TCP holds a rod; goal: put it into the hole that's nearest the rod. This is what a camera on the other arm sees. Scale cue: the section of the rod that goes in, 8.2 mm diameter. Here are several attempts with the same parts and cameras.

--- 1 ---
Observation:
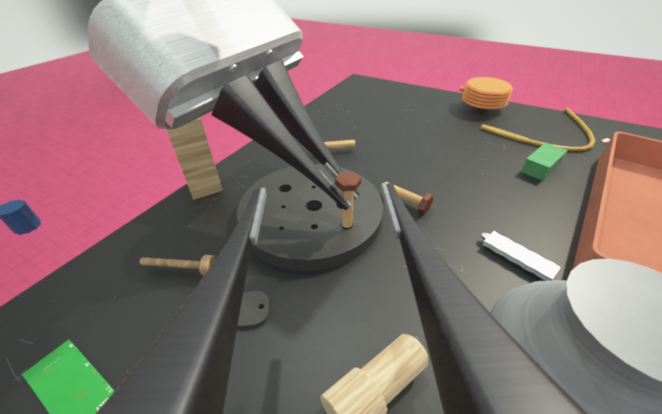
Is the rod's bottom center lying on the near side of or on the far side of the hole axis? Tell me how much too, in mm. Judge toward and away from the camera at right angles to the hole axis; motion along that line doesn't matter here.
0.0 mm
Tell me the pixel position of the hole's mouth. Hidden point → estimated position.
(347, 225)
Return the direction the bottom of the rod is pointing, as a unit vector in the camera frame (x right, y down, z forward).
[0.02, 0.74, 0.67]

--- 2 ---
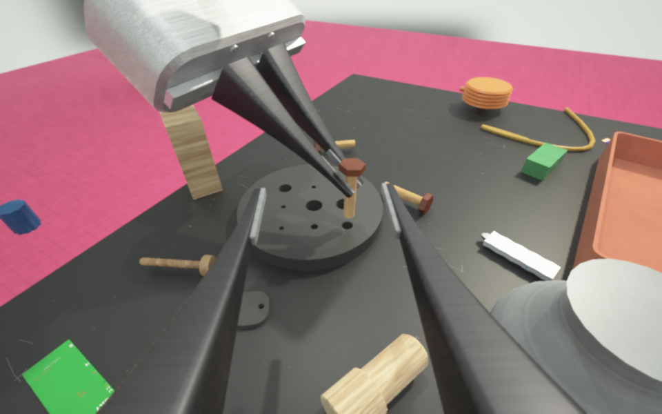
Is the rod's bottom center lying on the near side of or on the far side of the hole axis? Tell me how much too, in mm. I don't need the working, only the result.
0.6 mm to the near side
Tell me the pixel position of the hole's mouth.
(347, 225)
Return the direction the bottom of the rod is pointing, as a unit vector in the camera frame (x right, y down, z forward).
[-0.02, 0.79, 0.61]

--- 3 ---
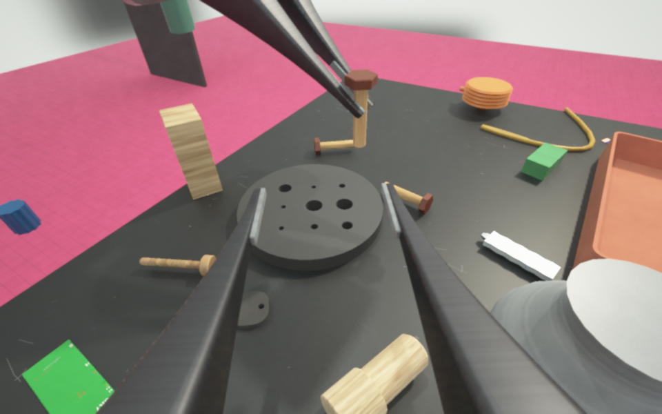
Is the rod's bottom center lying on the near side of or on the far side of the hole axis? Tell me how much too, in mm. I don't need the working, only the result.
3.6 mm to the far side
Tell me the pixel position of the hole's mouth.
(347, 225)
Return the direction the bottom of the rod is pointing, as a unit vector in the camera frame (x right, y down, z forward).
[0.03, 0.73, 0.69]

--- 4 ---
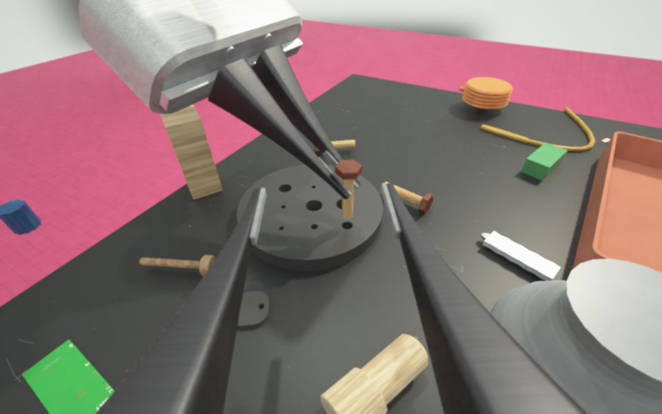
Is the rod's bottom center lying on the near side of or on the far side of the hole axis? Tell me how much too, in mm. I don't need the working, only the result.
0.0 mm
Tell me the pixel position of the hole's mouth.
(347, 225)
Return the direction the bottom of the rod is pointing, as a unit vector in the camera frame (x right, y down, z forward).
[0.01, 0.75, 0.66]

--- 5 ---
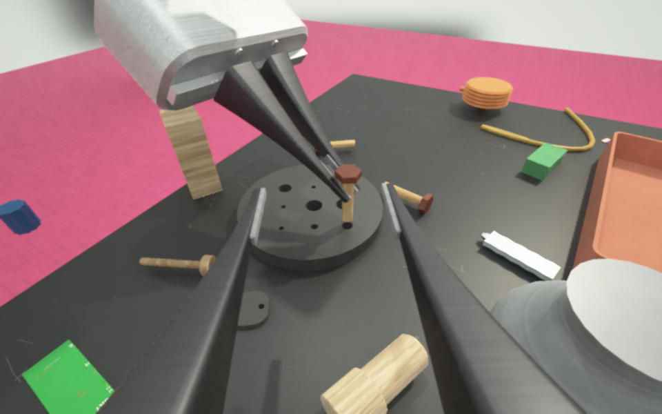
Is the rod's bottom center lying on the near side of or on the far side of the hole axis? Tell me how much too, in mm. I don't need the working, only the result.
0.0 mm
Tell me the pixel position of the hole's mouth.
(347, 225)
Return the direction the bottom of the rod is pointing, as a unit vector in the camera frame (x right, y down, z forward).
[0.02, 0.75, 0.67]
